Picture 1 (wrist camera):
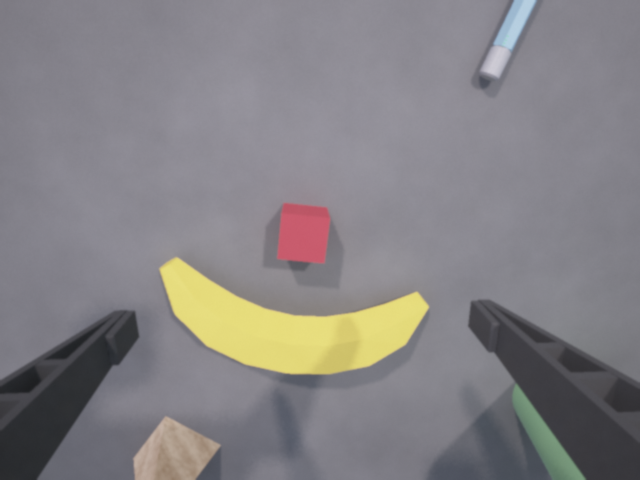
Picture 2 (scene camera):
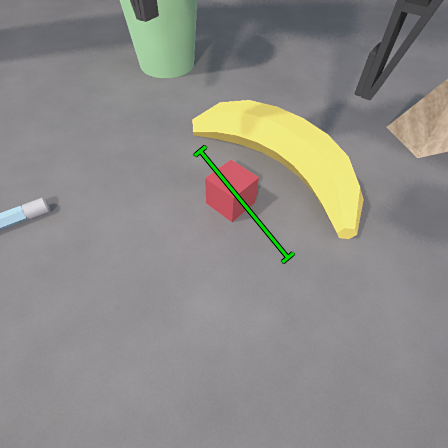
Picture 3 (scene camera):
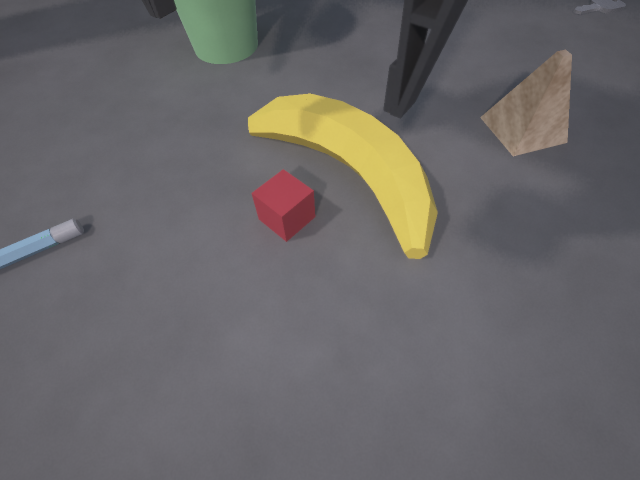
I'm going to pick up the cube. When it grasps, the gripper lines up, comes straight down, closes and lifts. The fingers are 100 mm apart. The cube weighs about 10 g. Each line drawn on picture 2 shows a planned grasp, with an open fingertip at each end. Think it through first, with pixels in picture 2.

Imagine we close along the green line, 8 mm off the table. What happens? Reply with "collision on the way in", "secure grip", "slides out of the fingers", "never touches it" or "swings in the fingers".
Open fingertips: (200, 151) and (287, 257)
Way in: clear.
The fingers overlap it by 15 mm from their tips.
Width at the pads: 24 mm
Once gripped, the pads press on it about 10° from head-on.
Weight: about 10 g
Center of mass: (231, 190), 3 mm horizontally from the middle of where it's gripped
The pads can hold that.
Answer: secure grip
